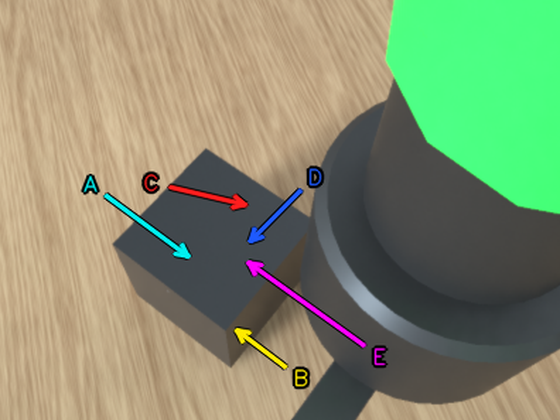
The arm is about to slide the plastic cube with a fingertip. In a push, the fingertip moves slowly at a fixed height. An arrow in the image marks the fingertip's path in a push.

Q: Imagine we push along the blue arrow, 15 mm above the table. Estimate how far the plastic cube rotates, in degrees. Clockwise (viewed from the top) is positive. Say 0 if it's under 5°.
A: 0
